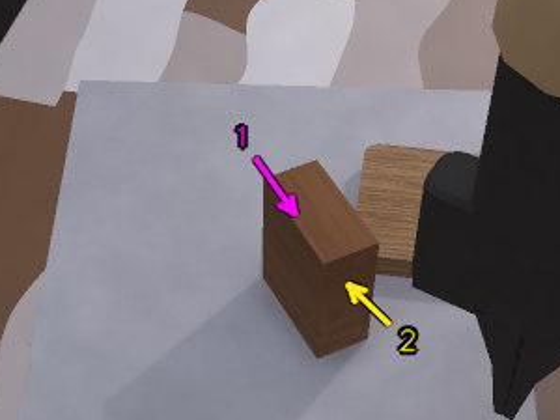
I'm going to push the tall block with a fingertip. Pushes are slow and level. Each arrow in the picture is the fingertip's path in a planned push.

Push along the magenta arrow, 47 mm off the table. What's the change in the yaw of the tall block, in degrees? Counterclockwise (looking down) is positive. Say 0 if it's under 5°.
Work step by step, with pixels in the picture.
The push goes from [256, 159] to [294, 213].
In the picture, it goes mostly down.
The center of mass is at [316, 260]. Projected to the push's height, it's at [317, 245].
The push's line passes through the center of mass.
Pushing down, through the center of mass, slides it with almost no turn.
Answer: 0
